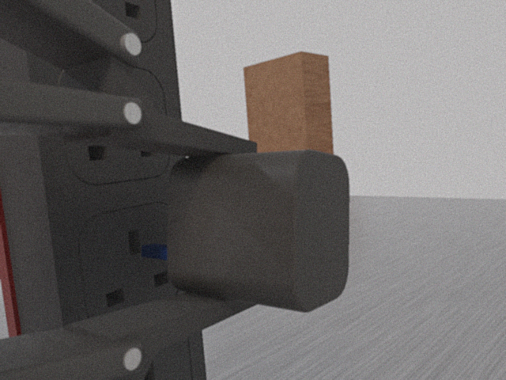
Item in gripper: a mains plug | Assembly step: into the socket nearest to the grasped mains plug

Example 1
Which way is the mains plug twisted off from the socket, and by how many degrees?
Clockwise, 8°

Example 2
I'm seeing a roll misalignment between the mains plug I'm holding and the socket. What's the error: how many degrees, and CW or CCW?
8° CW

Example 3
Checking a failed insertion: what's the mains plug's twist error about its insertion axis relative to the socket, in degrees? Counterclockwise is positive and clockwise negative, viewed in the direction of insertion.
-8°

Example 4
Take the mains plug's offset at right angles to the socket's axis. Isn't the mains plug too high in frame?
Yes

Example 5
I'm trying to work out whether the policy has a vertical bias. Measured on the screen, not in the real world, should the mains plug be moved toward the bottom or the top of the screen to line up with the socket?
Bottom

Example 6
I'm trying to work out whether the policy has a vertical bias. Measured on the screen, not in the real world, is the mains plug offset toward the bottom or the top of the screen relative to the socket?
Top

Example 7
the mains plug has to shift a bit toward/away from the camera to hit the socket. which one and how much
toward, 5.2 mm
